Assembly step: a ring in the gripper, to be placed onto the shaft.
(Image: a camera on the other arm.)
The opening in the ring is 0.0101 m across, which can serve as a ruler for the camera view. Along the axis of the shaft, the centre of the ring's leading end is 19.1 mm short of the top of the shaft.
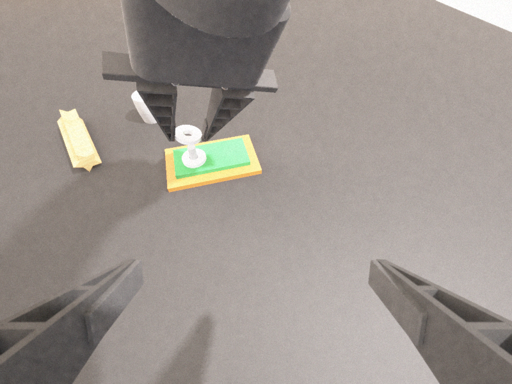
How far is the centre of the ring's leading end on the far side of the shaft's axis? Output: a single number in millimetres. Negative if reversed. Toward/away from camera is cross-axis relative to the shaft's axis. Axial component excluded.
-5

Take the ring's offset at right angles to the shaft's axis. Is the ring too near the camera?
Yes

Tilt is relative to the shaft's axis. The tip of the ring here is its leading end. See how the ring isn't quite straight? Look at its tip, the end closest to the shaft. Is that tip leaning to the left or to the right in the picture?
Left

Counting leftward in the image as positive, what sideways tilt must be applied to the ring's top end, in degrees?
14°

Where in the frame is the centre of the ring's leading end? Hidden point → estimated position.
(188, 136)

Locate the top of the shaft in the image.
(191, 146)

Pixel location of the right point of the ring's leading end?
(201, 136)

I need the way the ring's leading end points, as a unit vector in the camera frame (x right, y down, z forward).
[-0.23, 0.65, 0.73]

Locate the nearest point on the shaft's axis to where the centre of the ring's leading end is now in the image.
(187, 133)
